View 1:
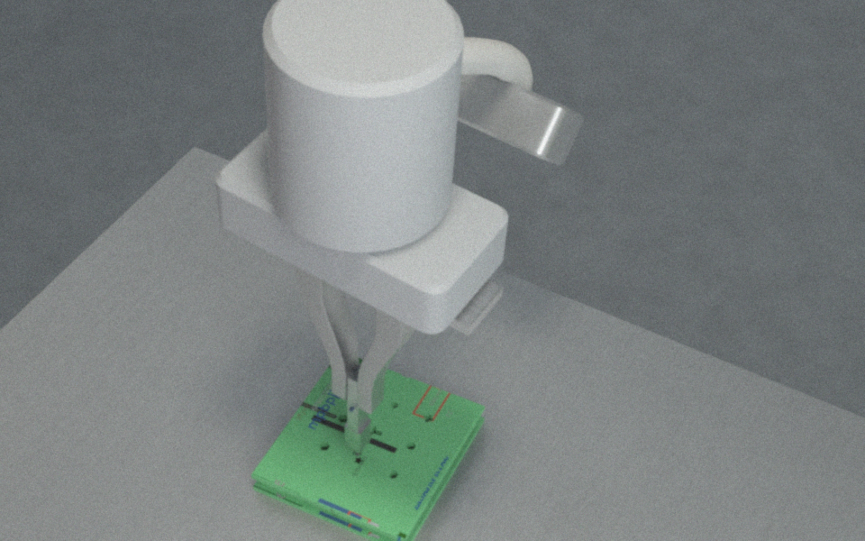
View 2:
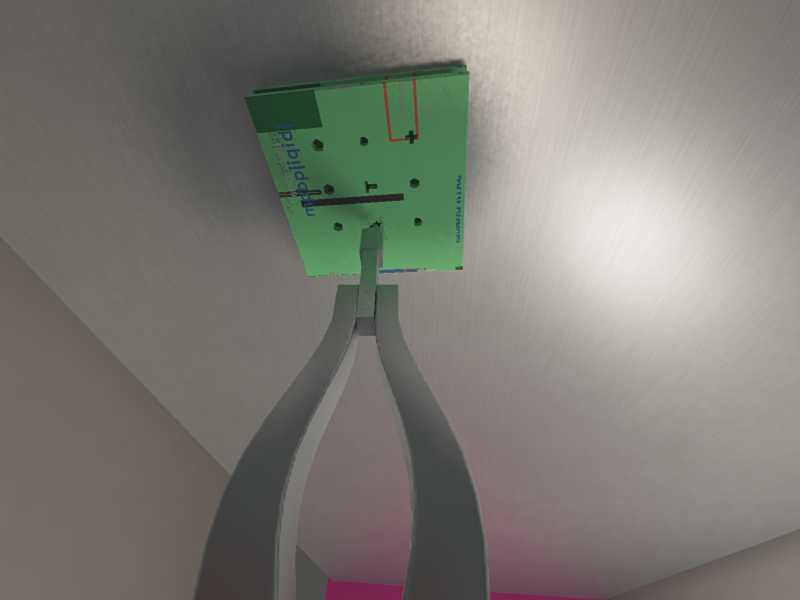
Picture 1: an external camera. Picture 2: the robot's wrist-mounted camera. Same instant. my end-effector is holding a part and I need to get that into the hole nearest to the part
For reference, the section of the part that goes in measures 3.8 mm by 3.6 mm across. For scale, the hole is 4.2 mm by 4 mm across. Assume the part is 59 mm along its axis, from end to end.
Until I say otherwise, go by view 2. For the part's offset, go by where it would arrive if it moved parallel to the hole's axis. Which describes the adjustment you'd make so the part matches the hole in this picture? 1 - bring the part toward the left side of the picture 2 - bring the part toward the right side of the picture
2
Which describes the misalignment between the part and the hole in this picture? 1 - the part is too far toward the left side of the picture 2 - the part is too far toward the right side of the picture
1
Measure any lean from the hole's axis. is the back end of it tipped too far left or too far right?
right
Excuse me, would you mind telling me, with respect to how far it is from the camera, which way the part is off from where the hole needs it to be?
Too near the camera
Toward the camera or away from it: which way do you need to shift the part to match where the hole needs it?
Away
